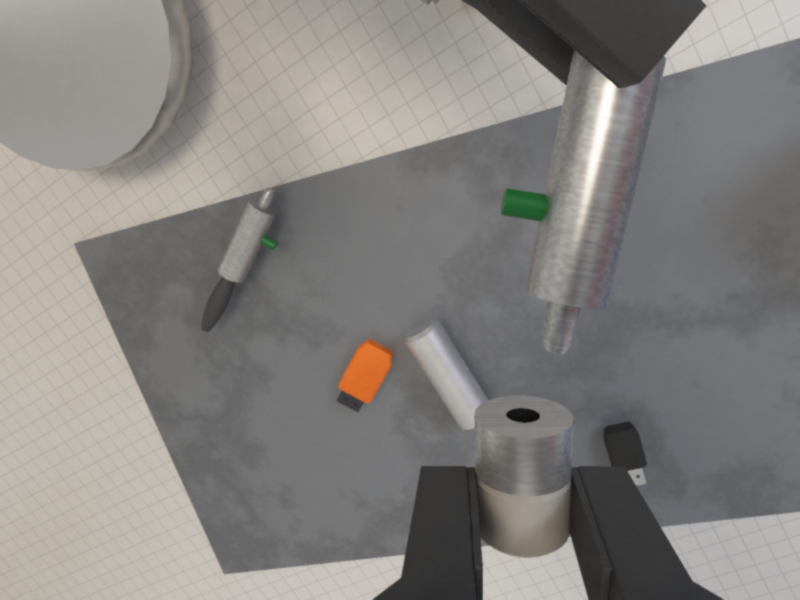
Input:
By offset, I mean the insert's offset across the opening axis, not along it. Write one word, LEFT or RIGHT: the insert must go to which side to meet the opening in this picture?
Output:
LEFT
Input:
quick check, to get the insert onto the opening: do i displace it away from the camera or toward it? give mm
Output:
toward the camera, 5.3 mm
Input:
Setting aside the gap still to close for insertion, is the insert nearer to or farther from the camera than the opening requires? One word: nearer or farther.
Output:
farther
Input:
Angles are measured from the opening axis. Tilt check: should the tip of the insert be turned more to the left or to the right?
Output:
right
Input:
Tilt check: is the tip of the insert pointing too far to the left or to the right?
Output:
left
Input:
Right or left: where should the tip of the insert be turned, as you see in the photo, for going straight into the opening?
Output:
right
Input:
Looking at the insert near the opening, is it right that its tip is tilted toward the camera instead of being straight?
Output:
Yes
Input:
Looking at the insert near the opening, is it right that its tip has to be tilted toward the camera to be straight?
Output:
No
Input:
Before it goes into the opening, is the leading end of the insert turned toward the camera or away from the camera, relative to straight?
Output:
toward
